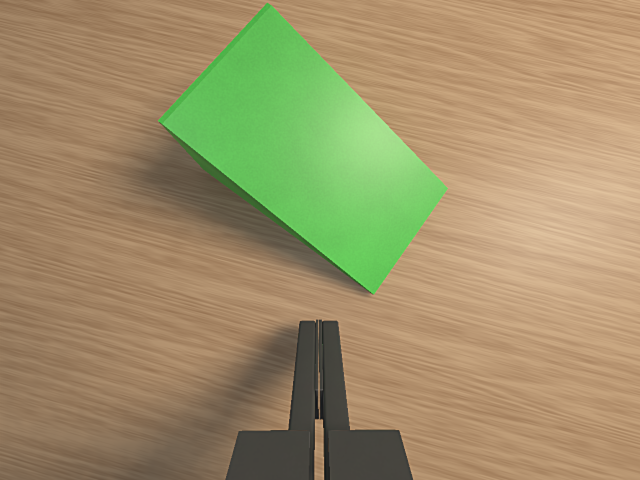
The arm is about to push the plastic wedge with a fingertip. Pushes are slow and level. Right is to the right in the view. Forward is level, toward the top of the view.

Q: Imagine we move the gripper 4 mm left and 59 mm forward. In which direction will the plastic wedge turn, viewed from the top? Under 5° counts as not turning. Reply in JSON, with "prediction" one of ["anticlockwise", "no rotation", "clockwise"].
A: {"prediction": "anticlockwise"}

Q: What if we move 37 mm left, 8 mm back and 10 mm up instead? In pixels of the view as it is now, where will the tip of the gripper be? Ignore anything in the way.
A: (217, 357)
